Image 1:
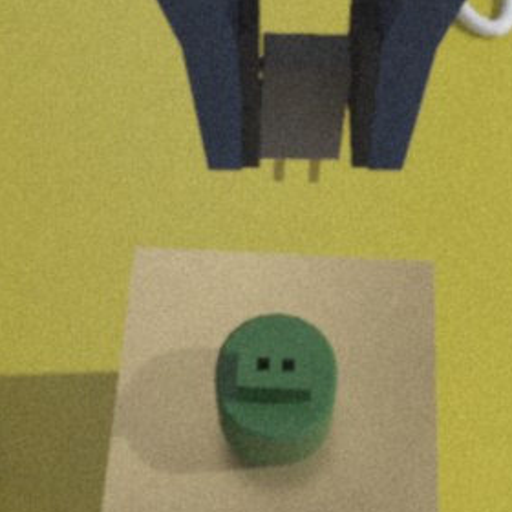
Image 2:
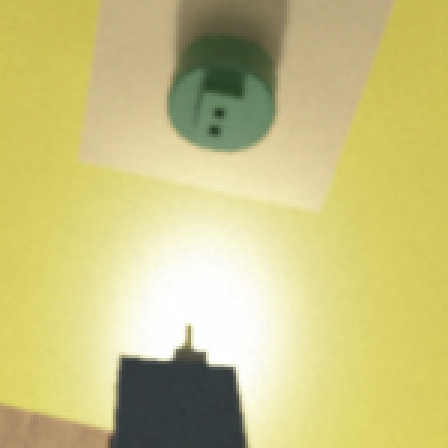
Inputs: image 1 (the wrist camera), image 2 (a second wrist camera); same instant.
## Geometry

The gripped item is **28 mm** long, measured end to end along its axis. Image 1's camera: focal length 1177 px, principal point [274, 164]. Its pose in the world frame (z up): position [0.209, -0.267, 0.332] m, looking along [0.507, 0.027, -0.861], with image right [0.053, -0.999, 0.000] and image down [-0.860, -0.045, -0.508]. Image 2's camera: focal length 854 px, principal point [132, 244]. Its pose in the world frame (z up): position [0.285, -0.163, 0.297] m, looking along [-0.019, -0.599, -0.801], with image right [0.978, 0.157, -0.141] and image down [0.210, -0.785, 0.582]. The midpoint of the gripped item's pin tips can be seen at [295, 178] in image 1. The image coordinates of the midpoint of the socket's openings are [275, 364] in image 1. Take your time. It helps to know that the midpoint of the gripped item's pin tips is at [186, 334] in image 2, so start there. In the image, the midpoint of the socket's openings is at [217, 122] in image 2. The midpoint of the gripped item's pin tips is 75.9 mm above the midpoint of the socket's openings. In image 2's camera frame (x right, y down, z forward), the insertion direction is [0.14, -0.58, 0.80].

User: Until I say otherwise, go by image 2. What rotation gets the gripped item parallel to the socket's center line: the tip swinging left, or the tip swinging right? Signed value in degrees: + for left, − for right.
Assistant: -5.3
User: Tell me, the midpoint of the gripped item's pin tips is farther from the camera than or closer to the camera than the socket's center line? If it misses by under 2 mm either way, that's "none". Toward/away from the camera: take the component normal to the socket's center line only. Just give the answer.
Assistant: farther
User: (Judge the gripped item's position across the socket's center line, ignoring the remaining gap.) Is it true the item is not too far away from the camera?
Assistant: No
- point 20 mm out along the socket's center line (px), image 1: [275, 325]
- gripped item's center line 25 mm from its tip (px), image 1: [305, 65]
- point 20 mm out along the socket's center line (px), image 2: [211, 163]
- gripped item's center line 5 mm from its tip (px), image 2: [186, 355]
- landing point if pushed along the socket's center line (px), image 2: [213, 132]
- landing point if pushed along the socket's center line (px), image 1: [289, 365]
